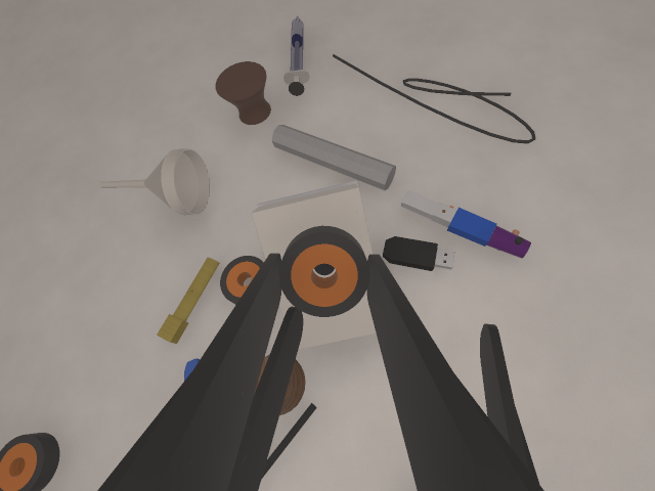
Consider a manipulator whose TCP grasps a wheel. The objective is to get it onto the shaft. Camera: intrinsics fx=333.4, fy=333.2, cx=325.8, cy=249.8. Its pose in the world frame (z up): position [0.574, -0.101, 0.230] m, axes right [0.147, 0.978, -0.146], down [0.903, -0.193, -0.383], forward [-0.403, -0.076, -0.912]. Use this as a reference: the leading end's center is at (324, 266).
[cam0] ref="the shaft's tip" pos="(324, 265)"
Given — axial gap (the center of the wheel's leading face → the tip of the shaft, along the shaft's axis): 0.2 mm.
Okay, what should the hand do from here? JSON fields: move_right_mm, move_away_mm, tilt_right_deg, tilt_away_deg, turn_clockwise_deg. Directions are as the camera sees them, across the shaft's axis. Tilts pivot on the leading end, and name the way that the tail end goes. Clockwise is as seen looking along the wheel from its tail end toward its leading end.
{"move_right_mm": 0.0, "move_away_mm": -0.3, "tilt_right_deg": 0, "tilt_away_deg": 0, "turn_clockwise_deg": 0}
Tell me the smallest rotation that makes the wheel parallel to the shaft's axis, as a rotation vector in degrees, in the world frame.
[0, 0, 0]
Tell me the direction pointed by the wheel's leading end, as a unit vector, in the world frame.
[-0.64, -0.02, -0.77]
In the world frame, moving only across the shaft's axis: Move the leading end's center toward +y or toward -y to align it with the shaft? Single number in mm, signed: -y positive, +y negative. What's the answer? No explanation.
0
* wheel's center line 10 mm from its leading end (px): (324, 274)
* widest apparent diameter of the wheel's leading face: 83 px
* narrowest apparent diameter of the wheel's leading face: 78 px
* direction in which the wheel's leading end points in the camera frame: [0.00, -0.28, 0.96]
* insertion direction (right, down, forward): [0.00, -0.28, 0.96]
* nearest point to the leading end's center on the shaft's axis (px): (324, 265)
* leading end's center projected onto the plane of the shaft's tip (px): (324, 266)
